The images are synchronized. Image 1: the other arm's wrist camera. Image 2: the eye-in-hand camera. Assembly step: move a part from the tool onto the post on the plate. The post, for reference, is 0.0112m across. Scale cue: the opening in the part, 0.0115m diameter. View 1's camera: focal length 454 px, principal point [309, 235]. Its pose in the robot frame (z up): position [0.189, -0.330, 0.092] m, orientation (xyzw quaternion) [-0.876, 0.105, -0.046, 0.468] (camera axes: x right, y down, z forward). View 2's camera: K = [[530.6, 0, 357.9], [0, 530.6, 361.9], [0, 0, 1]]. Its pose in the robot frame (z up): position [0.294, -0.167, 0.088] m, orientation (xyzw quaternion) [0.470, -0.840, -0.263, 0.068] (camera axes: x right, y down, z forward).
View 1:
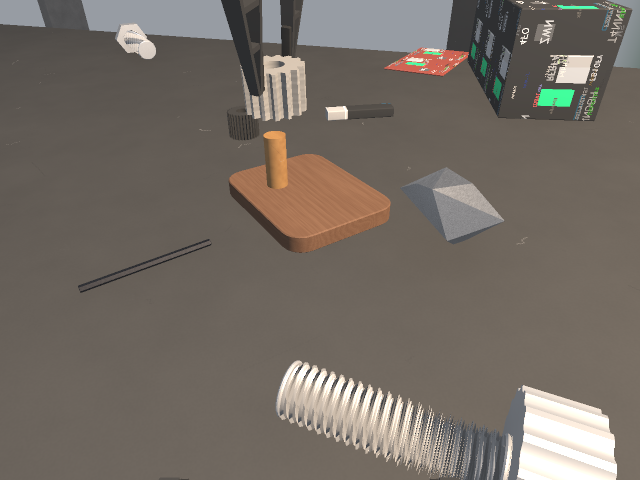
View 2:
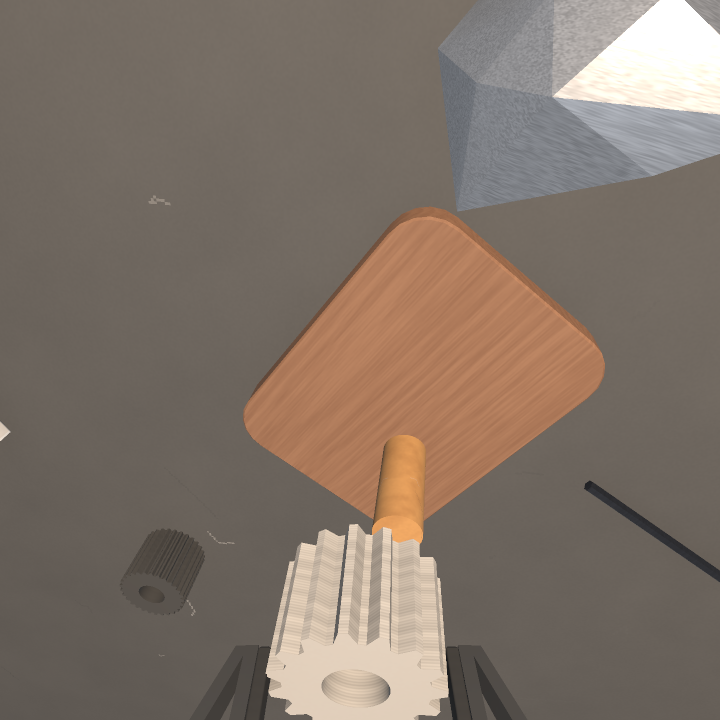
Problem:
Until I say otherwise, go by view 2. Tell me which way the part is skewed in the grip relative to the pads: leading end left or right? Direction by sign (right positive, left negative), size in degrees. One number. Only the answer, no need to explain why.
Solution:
+4
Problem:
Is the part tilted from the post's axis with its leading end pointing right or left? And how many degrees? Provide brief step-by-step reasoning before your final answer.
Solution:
Leading end at [363, 577]
20 mm back along its center line: [356, 679]
If it were straight, that would be at [348, 678]
The difference has a component of 7.7 px right
At about 5.94 px/mm, that's 7.7 / 5.94 = 1.3 mm
Its back end leans asin(1.3 / 20) = 4° that way, so its leading end points left
Final answer: left, 4°
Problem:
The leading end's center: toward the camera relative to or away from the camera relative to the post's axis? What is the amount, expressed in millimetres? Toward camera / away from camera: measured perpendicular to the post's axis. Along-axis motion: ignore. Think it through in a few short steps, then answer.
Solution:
View 2: leading end at [363, 577], post at [397, 534]
View 1: leading end at [276, 108], post at [274, 134]
Let g be the gap along the axis, d the offset away from view 2's camera, and s the offset to the right in view 2
s ≈ -5.9 mm
In view 2 it looks 9.1 mm out along the axis: 0.75 g + 0.66 d + 0.02 s = 9.1
In view 1 it looks 1.8 mm across the axis (right is positive): -0.88 d - 0.48 s = 1.8
Solving: g = 11.3 mm, d = 1.2 mm
Final answer: away, 1.2 mm
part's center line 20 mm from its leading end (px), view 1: [272, 68]
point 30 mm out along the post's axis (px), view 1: [270, 73]
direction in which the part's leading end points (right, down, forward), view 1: [0.04, 0.79, 0.61]
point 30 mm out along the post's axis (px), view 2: [384, 672]
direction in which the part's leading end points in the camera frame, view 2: [0.07, -0.51, 0.86]
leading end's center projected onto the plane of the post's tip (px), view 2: [370, 533]
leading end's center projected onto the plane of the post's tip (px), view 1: [277, 130]
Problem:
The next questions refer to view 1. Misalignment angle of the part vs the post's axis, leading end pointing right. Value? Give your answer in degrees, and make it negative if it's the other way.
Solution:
+1
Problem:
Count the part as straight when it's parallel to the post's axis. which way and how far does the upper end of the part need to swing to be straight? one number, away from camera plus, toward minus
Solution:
+3°
